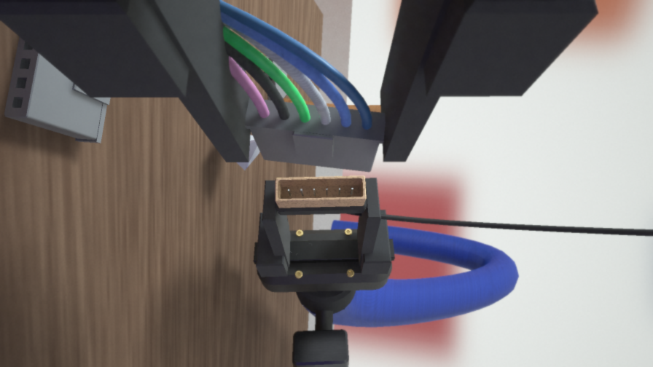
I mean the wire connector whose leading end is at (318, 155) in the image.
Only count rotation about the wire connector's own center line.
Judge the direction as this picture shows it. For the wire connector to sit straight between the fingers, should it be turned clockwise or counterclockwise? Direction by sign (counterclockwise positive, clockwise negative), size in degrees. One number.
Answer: +7
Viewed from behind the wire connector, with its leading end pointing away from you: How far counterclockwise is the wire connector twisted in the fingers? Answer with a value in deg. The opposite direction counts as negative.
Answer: -7
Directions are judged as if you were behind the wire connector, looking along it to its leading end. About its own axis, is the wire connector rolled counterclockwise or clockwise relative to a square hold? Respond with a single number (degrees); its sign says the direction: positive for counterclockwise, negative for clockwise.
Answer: -7
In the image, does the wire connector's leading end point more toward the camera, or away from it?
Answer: away
